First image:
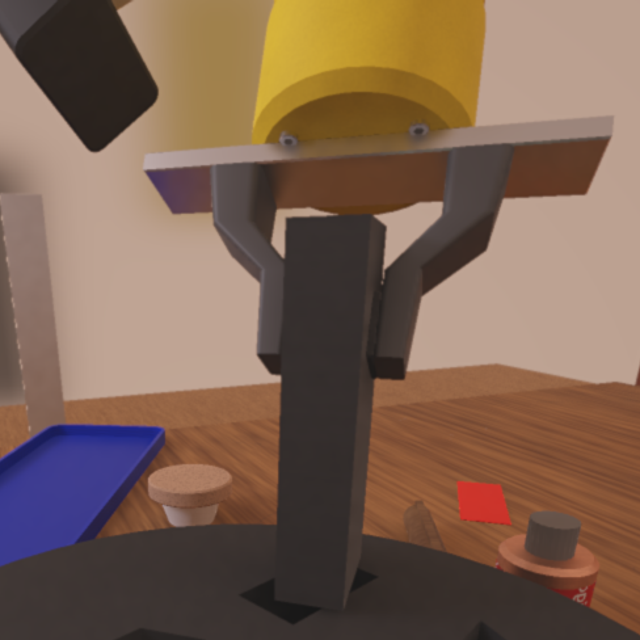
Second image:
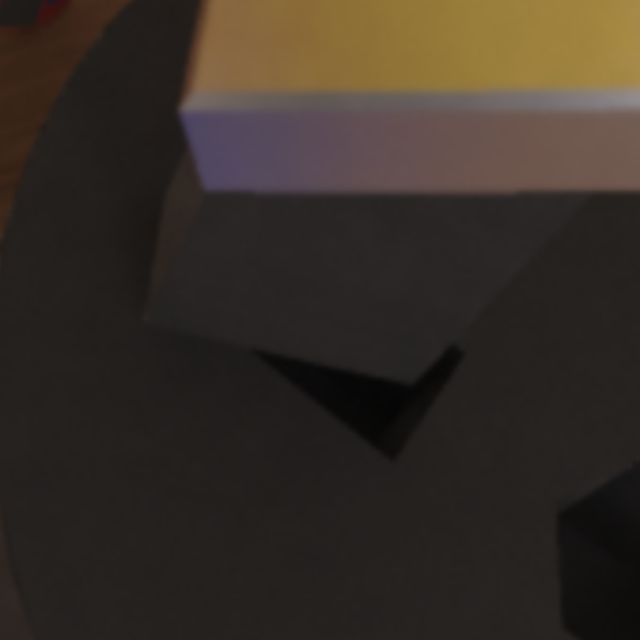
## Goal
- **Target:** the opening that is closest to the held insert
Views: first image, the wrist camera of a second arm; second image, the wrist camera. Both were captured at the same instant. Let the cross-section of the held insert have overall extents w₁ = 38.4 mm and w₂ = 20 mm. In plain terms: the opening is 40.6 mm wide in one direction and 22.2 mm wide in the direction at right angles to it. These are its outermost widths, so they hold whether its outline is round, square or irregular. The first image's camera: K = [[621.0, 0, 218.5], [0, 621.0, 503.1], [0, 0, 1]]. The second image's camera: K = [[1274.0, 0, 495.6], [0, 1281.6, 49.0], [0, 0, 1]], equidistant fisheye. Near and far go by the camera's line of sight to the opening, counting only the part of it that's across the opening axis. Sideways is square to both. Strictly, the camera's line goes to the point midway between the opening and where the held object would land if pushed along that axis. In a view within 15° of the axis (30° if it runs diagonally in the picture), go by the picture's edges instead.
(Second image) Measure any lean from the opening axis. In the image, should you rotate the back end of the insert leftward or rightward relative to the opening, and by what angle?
Rightward, 2°

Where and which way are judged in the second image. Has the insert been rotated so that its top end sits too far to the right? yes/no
no

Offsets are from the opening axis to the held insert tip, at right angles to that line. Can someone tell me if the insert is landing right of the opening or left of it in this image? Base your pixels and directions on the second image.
It's landing left of it.

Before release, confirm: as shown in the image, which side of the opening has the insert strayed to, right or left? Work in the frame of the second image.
Left

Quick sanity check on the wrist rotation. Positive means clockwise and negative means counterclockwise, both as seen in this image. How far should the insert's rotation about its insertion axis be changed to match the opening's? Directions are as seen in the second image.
29°
